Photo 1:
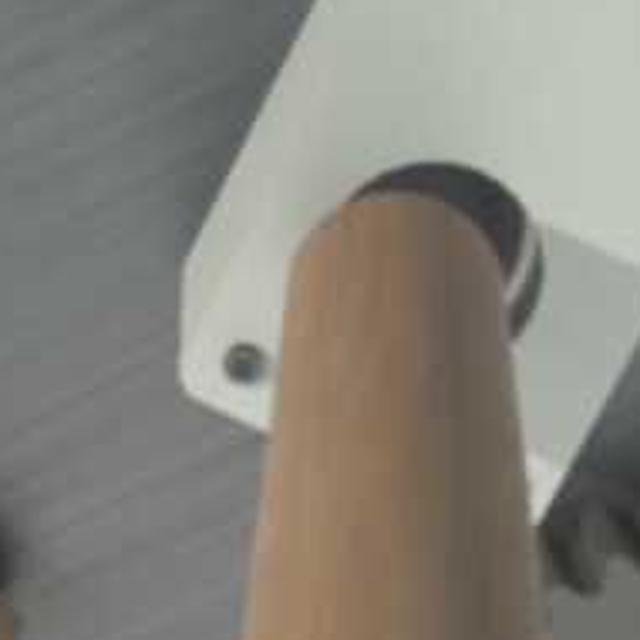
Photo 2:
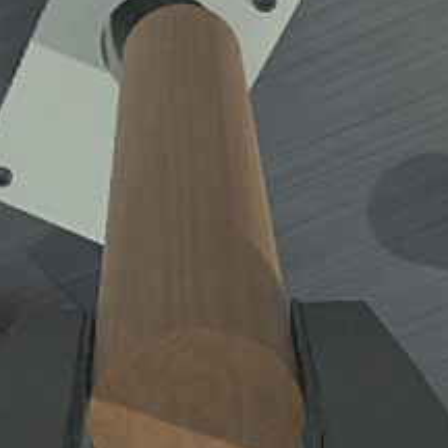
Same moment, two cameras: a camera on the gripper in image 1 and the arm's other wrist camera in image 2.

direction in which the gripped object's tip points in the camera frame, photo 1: [0.00, -0.38, 0.93]
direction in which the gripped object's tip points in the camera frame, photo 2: [0.03, -0.39, 0.92]
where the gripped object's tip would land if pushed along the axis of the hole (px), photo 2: [184, 44]
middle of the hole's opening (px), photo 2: [161, 47]
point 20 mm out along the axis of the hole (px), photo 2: [153, 96]
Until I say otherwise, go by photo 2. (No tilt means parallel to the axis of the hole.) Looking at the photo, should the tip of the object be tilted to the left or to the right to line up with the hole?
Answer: To the right.
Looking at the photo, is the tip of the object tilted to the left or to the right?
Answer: To the left.
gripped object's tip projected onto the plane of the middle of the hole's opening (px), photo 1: [390, 276]
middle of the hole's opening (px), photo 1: [431, 271]
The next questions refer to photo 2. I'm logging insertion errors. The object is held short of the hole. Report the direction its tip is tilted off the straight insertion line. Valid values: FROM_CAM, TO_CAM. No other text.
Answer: FROM_CAM
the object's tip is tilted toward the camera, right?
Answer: no
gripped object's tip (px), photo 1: [395, 296]
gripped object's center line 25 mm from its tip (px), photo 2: [184, 116]
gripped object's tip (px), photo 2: [182, 61]
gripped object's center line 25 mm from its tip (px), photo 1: [395, 397]
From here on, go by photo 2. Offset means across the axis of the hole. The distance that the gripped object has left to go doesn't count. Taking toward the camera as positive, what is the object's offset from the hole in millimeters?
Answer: 1.2 mm
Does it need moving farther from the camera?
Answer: Yes.
